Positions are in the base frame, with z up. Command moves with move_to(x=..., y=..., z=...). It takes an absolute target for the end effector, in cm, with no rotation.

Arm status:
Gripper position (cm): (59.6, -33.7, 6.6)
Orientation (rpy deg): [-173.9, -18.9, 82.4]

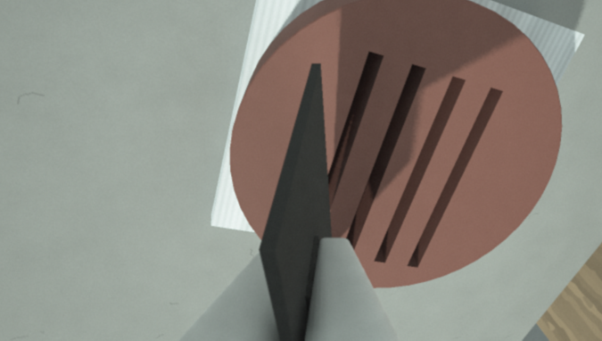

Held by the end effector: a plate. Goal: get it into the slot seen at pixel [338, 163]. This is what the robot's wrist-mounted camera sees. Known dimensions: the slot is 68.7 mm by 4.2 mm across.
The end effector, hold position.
move_to(x=59.6, y=-33.7, z=6.6)
